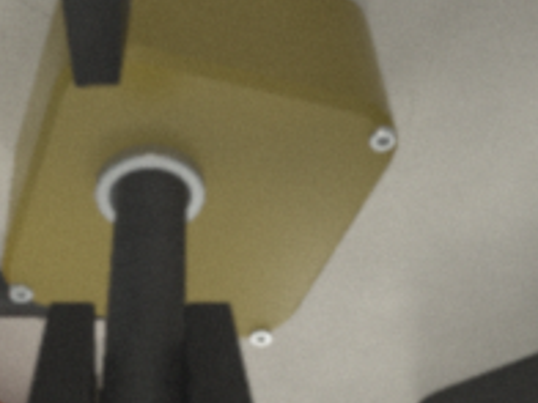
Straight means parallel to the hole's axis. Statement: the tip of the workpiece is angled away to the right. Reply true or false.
true
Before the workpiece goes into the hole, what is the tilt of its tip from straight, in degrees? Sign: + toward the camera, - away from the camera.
+2°
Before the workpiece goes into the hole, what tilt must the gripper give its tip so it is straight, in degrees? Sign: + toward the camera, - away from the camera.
-2°
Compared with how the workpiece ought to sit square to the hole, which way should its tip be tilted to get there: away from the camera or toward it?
Away from the camera
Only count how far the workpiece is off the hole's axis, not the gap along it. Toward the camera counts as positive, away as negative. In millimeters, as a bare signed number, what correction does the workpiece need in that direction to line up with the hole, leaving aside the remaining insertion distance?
-13
